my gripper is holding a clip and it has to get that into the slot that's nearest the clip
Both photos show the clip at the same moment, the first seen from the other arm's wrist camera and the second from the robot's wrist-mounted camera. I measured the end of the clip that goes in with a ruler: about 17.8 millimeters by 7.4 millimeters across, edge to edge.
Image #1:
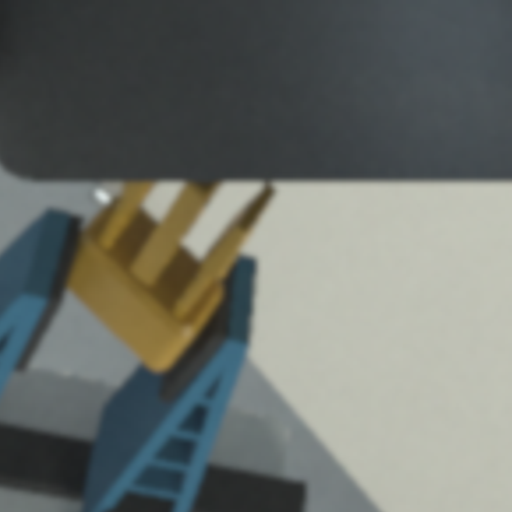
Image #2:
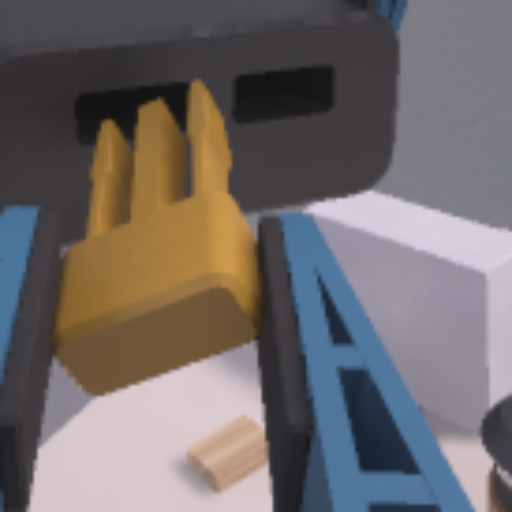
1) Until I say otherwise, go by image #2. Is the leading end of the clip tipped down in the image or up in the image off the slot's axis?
Up

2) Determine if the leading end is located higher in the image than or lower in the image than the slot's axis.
Higher

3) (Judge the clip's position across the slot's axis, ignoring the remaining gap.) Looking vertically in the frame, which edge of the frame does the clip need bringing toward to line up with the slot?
The bottom edge

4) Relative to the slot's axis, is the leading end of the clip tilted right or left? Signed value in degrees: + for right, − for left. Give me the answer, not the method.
22

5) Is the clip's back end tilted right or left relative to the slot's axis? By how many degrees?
Left, 22 deg

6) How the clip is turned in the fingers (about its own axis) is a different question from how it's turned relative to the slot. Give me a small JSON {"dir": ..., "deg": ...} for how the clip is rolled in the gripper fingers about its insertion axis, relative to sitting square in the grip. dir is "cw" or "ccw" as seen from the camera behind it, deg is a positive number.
{"dir": "ccw", "deg": 29}

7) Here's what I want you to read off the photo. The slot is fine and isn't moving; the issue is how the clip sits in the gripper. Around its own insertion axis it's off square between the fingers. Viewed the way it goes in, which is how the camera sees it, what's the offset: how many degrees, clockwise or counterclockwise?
29 degrees counterclockwise

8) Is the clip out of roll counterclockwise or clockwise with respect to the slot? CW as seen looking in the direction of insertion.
Counterclockwise

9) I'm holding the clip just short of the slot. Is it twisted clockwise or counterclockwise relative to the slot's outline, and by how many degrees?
Counterclockwise, 29 degrees.
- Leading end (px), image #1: (214, 169)
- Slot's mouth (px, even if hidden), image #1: (203, 113)
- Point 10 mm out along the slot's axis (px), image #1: (206, 173)
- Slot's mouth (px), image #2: (135, 113)
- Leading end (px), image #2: (161, 120)
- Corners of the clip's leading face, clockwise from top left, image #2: (100, 122), (200, 78), (223, 118), (124, 160)
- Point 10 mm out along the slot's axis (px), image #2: (159, 132)
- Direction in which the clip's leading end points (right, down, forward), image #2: [0.01, -0.49, 0.87]
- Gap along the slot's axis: 0.8 cm
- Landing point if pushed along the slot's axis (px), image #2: (141, 106)
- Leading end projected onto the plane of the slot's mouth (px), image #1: (211, 119)

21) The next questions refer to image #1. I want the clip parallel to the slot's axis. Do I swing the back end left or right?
Right
